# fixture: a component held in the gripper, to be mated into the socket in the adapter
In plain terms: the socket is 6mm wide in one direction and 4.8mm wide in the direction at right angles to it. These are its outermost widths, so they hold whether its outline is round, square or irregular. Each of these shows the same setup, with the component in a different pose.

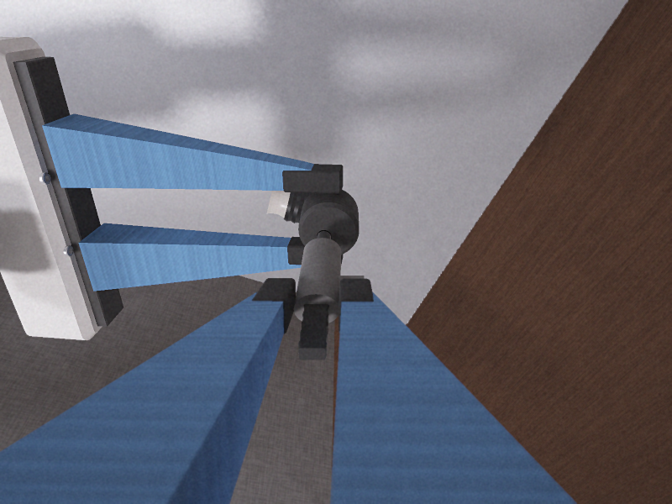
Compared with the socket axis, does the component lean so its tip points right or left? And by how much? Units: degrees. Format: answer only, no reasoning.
0 degrees

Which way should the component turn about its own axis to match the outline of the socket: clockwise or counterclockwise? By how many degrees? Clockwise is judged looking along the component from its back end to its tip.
0 degrees

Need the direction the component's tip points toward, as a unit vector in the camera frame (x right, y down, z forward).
[0.02, -0.48, 0.87]

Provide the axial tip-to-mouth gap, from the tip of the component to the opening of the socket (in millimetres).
0.1

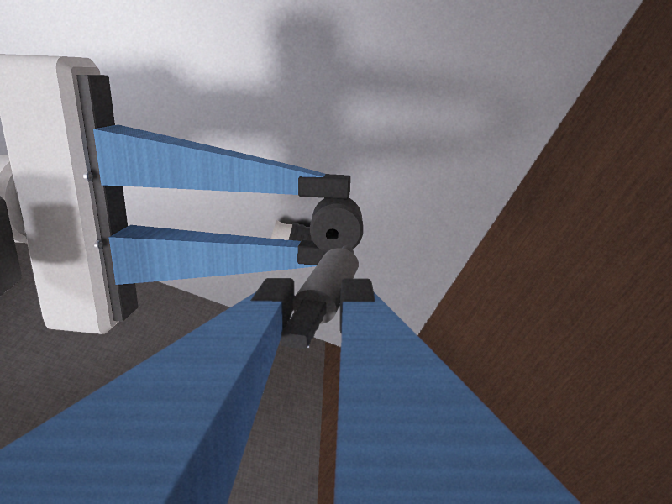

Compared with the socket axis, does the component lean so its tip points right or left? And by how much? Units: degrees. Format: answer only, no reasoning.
12 degrees right

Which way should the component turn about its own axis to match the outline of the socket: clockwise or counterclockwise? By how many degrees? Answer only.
2 degrees clockwise

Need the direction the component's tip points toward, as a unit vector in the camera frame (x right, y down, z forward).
[0.23, -0.35, 0.91]

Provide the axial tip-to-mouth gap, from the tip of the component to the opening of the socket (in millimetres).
24.9
